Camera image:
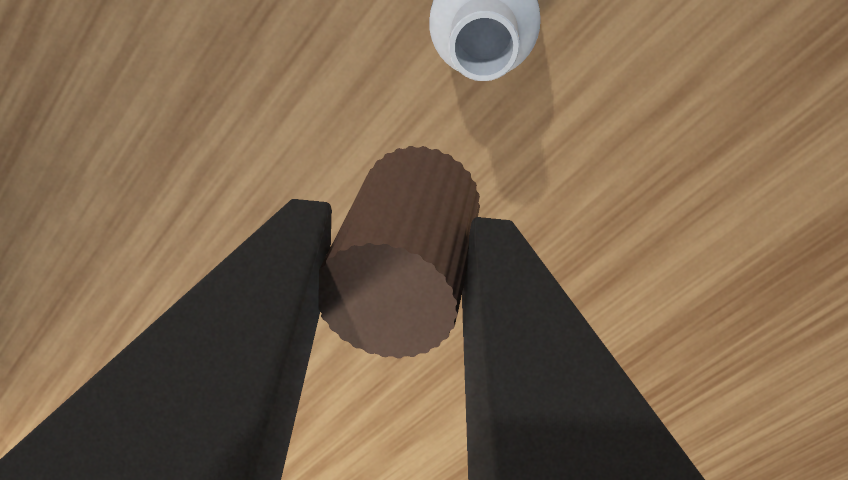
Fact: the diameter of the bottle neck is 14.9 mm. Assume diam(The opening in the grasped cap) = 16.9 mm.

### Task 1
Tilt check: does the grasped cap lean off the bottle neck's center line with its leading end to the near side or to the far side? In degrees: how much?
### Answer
1° to the near side
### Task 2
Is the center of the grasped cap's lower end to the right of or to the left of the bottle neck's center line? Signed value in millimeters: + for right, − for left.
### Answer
-9
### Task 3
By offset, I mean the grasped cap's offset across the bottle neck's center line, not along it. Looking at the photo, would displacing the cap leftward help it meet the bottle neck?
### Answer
No
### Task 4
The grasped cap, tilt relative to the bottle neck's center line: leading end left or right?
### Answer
right
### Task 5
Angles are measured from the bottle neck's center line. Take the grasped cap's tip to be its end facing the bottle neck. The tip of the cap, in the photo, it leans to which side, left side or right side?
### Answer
right
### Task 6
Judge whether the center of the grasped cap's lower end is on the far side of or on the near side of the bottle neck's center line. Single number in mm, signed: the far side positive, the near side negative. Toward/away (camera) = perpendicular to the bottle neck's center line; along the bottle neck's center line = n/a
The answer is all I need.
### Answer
15
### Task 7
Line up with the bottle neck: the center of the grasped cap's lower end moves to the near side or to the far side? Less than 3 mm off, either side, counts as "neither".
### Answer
near side
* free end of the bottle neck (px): (483,47)
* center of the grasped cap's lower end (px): (421,199)
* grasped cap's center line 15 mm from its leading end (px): (404,247)
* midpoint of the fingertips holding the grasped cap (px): (399,244)
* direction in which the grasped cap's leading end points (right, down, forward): [0.17, -0.56, 0.81]
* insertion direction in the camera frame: [0.08, -0.55, 0.83]
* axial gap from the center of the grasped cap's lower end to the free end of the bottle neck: 39 mm
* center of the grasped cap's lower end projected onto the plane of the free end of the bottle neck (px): (436,111)
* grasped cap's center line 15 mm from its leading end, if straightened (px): (413,247)
